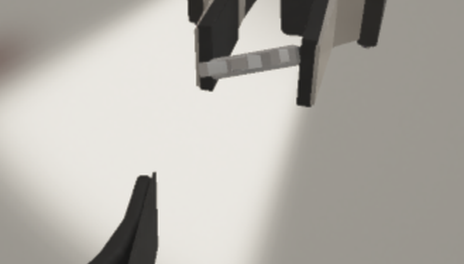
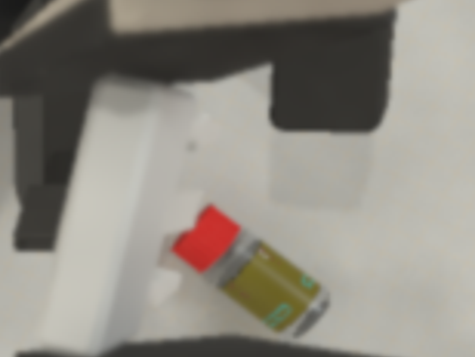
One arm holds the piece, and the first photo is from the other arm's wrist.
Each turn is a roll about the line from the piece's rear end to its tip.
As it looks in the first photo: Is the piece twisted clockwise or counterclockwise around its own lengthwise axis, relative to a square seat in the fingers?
Counterclockwise

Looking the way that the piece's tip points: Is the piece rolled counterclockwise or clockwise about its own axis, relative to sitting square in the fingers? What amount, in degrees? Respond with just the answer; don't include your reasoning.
Clockwise, 18.0°

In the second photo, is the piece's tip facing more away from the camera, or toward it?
Away

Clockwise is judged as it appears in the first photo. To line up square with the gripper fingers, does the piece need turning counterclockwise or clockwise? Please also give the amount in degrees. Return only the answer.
Clockwise, 18.0°

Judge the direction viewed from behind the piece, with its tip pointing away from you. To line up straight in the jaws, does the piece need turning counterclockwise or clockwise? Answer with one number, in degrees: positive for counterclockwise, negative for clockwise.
18.0
